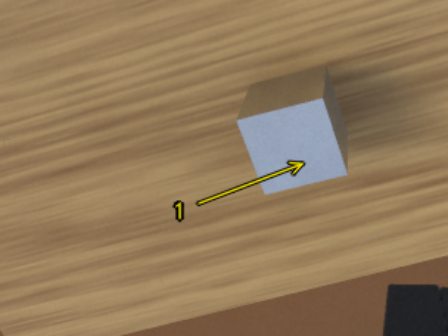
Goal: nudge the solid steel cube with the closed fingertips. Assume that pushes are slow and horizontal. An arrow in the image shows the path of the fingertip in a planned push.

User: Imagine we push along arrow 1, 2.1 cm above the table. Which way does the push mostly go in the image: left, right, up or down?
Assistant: right

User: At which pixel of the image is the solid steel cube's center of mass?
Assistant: [296, 127]

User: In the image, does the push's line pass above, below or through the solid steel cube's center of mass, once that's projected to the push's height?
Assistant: Below it

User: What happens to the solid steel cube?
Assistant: It slides, and turns counterclockwise by about 50° (seen from above).
